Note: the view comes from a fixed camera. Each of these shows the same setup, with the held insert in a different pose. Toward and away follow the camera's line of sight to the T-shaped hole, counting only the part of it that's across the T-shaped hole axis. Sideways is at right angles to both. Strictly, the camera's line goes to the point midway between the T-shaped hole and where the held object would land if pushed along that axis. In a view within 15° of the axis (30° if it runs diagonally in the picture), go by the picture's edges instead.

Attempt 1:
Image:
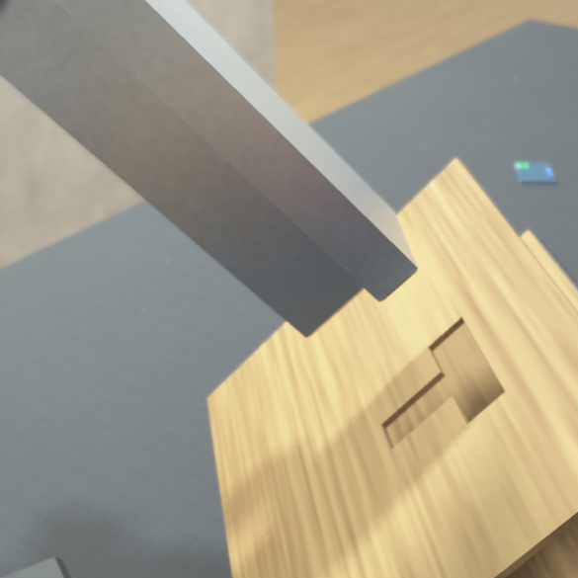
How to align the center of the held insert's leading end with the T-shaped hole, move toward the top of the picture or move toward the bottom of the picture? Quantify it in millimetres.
Down, 7.9 mm

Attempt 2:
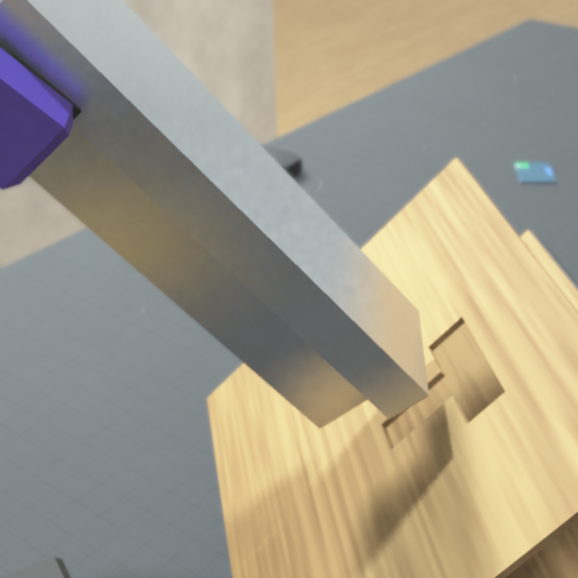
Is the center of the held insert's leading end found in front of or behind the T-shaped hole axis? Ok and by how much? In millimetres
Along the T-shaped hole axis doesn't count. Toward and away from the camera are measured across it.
Behind, 2.2 mm
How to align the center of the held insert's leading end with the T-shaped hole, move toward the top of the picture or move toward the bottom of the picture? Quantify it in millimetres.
Up, 6.4 mm

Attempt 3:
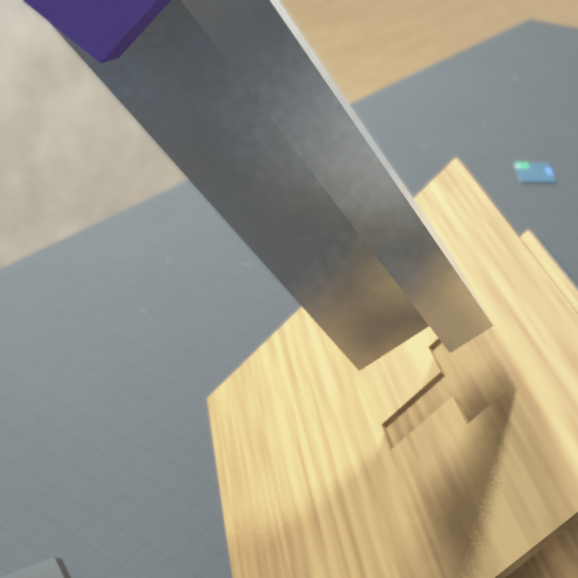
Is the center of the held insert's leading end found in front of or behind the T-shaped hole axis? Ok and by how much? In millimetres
In front, 1.5 mm
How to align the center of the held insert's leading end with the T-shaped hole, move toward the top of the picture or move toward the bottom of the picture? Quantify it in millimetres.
Down, 9.1 mm

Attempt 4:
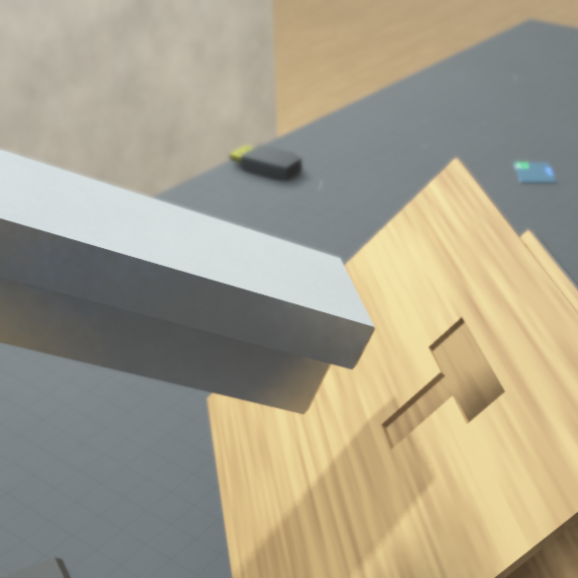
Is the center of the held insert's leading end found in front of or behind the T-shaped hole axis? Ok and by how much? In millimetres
Behind, 1.5 mm
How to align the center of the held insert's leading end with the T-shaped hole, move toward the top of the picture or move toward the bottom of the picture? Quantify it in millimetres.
Up, 5.4 mm

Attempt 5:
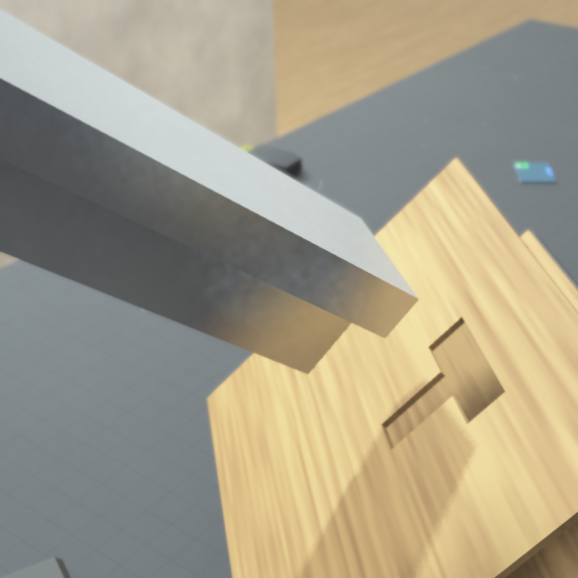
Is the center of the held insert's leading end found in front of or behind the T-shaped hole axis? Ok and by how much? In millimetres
In front, 1.9 mm
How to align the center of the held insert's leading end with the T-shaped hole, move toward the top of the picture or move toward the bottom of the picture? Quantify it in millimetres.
Down, 2.6 mm
